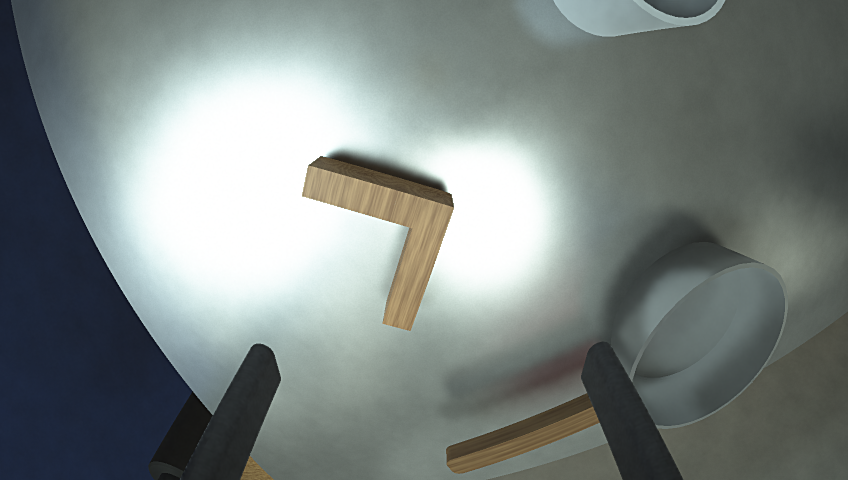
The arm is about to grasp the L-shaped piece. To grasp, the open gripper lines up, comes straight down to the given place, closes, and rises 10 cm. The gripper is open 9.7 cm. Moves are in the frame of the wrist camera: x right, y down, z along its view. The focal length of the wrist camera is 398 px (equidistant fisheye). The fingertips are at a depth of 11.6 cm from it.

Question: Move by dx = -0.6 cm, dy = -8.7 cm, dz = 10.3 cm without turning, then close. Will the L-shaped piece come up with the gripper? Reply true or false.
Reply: false
